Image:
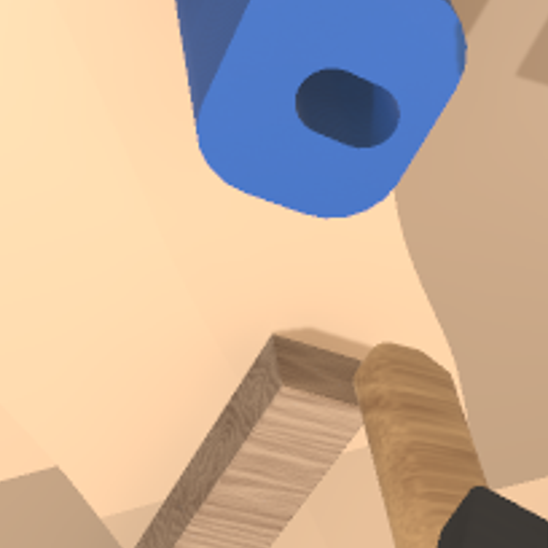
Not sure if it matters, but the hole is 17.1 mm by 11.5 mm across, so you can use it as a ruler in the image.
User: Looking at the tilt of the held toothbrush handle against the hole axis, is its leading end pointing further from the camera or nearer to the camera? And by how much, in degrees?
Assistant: Nearer, 2 deg
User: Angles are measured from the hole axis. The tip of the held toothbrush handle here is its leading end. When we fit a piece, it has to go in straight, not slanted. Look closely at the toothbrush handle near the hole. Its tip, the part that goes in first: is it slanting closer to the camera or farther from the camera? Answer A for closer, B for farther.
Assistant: A
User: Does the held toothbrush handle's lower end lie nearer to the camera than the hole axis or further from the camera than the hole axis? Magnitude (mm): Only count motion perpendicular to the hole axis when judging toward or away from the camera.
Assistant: Nearer, 3 mm
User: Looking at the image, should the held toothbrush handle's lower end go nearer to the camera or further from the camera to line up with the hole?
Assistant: Further
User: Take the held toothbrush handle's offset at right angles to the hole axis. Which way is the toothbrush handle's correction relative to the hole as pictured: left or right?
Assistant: Right
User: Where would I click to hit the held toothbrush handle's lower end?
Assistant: [397, 358]
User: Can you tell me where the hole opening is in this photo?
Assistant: [348, 109]
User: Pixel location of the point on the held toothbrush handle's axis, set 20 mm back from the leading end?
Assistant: [434, 485]
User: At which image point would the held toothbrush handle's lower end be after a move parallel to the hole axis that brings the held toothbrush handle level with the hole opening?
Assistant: [320, 99]
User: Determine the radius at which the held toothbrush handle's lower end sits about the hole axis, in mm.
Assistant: 5 mm
